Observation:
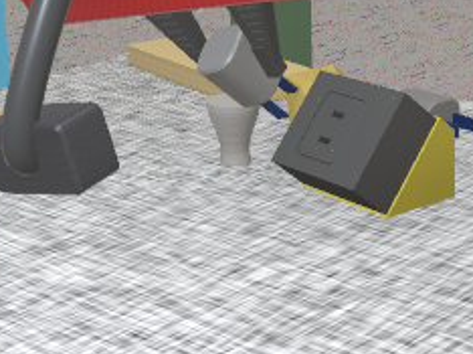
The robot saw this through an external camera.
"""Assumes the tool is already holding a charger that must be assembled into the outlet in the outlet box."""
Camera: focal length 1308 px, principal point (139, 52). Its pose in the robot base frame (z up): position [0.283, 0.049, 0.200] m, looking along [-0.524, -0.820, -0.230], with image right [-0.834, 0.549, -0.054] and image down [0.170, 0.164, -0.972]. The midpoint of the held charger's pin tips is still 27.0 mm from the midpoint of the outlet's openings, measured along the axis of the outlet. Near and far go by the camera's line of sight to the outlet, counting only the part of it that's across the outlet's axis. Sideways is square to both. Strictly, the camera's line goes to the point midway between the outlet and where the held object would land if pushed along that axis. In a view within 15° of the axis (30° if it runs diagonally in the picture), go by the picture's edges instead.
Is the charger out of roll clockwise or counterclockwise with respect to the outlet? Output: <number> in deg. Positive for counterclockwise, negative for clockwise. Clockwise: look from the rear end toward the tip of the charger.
17
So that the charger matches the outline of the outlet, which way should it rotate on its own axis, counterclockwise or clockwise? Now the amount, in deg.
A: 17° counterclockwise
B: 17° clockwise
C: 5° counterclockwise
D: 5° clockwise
B
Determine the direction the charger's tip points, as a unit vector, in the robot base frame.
[-0.74, 0.11, -0.67]
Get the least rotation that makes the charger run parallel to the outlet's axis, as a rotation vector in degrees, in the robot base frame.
[-4, 2, 5]
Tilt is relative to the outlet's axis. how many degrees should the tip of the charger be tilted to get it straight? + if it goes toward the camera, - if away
-7°
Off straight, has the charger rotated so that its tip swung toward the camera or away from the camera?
Toward the camera
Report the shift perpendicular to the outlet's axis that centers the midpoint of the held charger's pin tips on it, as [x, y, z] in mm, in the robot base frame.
[-2.1, 0.0, 2.5]
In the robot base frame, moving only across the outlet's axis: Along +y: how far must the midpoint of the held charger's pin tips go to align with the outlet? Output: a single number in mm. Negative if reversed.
0.0
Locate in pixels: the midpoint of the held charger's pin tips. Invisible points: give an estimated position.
(288, 104)
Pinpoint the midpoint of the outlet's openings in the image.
(330, 127)
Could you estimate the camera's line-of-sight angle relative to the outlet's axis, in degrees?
48°
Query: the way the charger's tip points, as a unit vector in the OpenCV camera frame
[0.71, 0.54, 0.45]
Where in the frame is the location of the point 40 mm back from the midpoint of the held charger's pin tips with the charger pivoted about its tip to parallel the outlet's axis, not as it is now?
(228, 58)
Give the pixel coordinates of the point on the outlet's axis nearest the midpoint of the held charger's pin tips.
(292, 97)
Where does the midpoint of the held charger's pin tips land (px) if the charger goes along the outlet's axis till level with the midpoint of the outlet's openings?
(327, 133)
